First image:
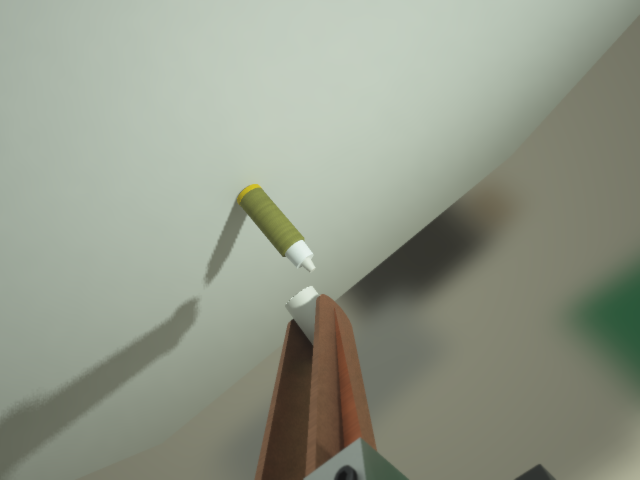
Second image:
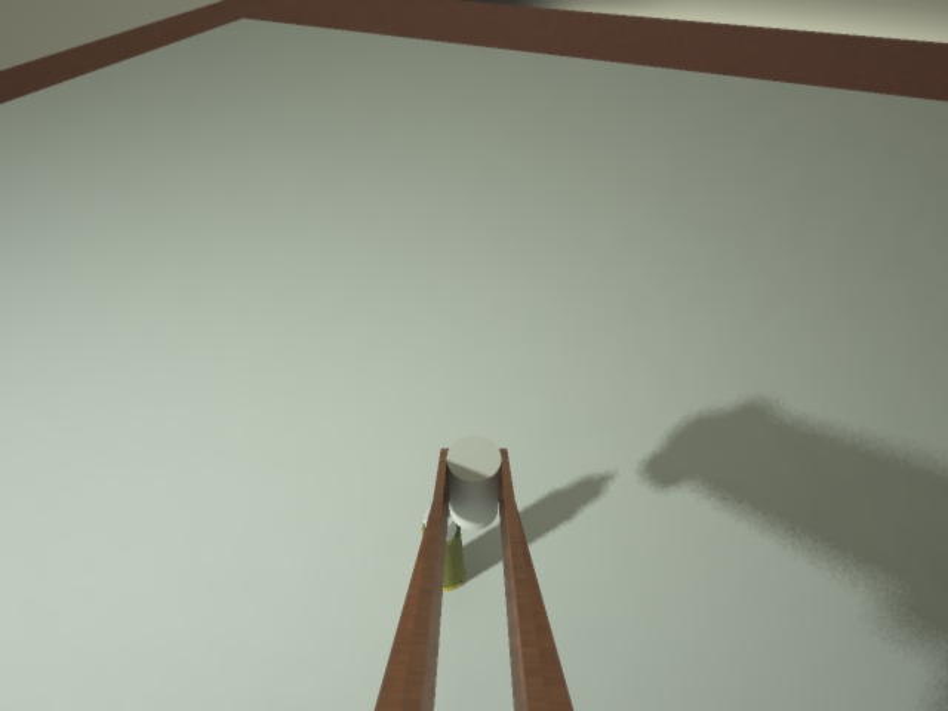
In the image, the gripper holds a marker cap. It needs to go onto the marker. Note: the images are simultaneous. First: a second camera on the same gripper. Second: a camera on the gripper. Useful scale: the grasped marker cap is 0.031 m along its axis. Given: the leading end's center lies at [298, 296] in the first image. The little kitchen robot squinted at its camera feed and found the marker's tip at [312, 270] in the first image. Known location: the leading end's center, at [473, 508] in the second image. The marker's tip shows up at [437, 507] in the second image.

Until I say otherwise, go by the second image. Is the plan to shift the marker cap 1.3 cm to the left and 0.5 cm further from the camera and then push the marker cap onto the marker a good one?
Yes. It's already straight, so go ahead.
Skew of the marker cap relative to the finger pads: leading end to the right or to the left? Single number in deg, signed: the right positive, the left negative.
0
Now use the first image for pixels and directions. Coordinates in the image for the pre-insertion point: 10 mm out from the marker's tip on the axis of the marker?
[325, 285]
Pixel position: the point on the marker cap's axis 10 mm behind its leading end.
[310, 312]
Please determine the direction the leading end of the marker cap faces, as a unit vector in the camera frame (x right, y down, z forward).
[-0.61, -0.75, 0.26]
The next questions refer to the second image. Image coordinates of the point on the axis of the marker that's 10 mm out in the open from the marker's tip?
[435, 492]
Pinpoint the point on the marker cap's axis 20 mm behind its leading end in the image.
[473, 477]
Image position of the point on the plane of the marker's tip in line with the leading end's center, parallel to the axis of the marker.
[474, 515]
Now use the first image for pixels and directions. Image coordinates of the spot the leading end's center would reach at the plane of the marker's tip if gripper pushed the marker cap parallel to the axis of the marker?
[291, 288]
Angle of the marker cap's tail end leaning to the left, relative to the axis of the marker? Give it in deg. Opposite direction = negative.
2
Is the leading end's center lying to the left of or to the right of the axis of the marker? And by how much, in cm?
left, 1.4 cm
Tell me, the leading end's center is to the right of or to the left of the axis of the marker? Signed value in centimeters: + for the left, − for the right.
1.4
